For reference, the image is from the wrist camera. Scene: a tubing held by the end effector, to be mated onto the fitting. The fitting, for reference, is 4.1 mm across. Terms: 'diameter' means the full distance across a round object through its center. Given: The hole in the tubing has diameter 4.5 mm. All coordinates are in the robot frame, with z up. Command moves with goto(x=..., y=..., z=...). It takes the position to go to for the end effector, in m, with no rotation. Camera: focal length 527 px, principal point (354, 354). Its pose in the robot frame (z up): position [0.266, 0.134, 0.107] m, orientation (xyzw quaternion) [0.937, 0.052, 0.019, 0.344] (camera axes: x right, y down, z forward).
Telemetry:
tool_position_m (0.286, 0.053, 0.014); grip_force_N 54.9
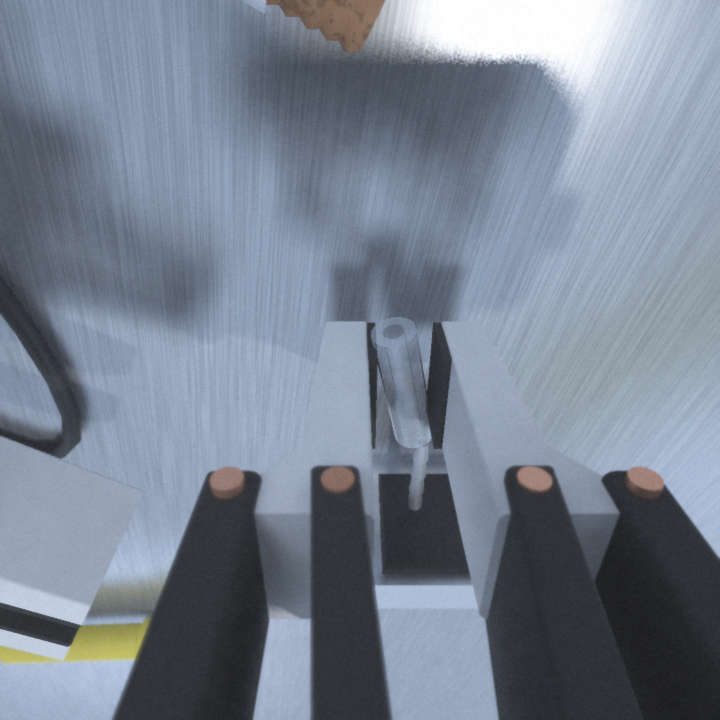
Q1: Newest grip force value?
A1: 54.9 N
